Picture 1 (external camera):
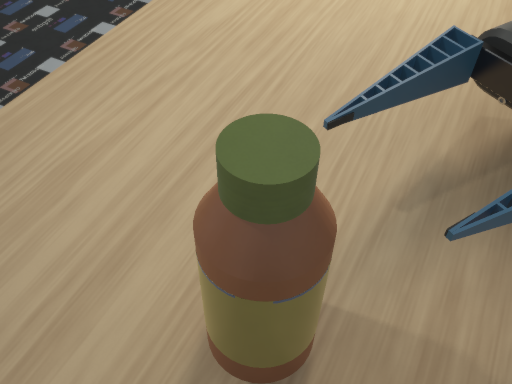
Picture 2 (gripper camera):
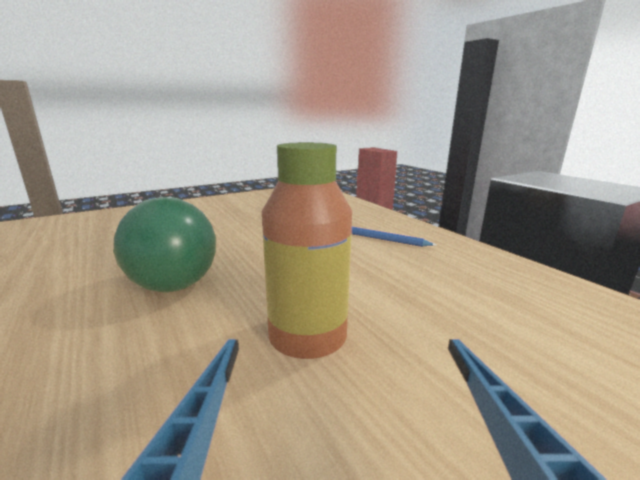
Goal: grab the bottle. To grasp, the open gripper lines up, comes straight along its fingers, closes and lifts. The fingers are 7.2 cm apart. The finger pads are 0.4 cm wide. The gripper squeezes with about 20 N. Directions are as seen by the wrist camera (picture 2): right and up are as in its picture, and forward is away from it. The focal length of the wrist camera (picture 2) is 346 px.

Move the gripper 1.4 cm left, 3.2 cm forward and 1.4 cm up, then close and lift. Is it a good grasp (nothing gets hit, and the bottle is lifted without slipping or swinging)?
No.

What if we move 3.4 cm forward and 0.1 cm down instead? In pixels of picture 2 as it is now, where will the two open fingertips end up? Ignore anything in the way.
(256, 323) and (419, 323)

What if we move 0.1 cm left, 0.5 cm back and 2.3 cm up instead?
(233, 277) and (451, 278)

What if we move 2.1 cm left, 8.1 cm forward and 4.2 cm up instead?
(236, 229) and (360, 230)

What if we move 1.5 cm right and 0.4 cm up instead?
(282, 331) and (491, 331)
